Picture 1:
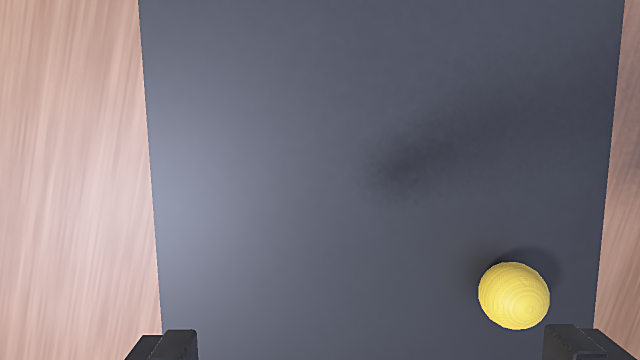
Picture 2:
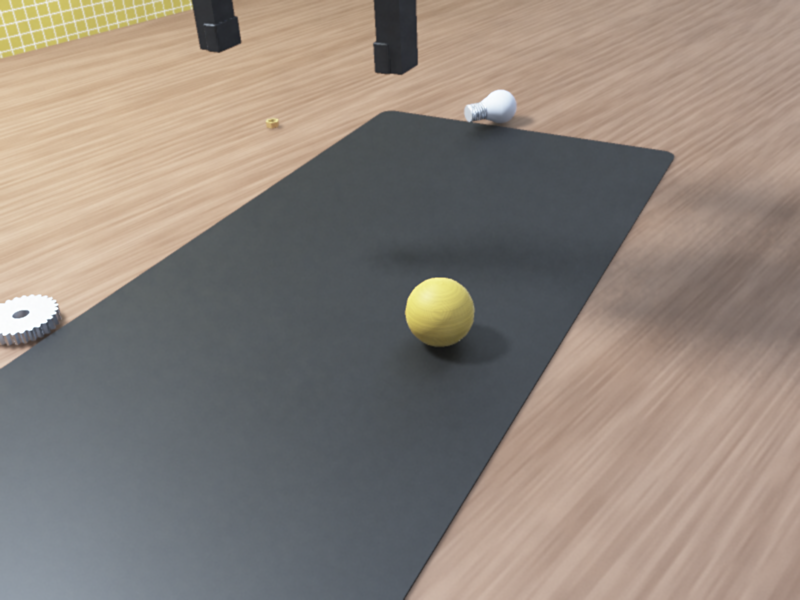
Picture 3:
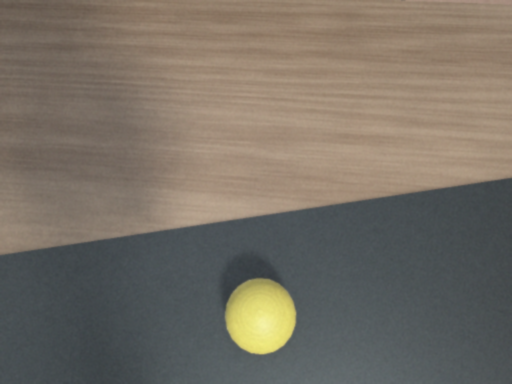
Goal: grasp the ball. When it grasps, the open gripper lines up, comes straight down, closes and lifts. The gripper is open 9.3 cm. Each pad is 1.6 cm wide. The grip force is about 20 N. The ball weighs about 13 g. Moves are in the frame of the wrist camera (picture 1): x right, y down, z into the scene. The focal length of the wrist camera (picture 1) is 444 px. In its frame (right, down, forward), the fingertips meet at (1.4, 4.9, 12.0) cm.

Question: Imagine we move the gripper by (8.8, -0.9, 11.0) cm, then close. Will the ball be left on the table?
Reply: Yes.

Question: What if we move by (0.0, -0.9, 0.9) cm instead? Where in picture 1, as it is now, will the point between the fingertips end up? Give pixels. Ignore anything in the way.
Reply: (367, 315)

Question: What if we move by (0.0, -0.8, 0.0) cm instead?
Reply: (371, 331)

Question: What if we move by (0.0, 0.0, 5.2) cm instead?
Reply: (355, 304)

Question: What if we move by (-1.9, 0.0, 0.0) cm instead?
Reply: (300, 359)
